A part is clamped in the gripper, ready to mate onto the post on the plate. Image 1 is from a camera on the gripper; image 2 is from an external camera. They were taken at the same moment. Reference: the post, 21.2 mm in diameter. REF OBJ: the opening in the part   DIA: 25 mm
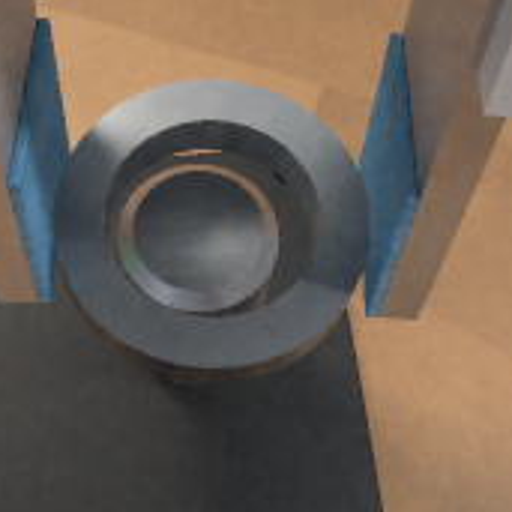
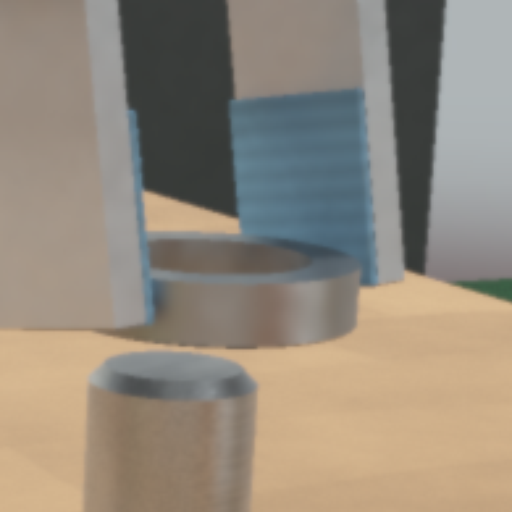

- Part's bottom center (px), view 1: x=210, y=239
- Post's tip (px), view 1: x=199, y=229
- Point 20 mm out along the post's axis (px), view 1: x=204, y=159
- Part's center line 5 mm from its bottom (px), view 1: x=211, y=223
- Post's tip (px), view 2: x=173, y=365
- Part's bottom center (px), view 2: x=206, y=317
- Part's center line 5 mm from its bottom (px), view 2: x=208, y=277
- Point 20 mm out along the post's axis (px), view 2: x=181, y=204
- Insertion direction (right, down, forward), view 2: [-0.04, 0.96, 0.28]
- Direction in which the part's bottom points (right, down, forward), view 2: [-0.04, 0.96, 0.28]
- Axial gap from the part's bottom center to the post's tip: 0.0066 m
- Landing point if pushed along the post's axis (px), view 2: x=203, y=370
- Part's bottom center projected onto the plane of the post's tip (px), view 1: x=208, y=258
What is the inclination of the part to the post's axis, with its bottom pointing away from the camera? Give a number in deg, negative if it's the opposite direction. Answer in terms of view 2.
0
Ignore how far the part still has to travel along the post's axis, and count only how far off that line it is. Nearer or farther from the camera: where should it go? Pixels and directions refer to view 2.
farther
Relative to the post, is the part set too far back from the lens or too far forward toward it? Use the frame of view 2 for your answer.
Too far forward toward the lens, 2.0 mm.
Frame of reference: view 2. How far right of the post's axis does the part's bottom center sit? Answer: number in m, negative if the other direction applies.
0.0038
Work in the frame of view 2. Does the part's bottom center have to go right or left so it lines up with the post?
Left
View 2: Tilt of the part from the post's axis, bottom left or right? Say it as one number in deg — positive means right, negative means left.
0
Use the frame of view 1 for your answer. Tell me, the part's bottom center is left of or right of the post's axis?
Right
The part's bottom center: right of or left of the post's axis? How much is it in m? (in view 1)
0.0015 m right
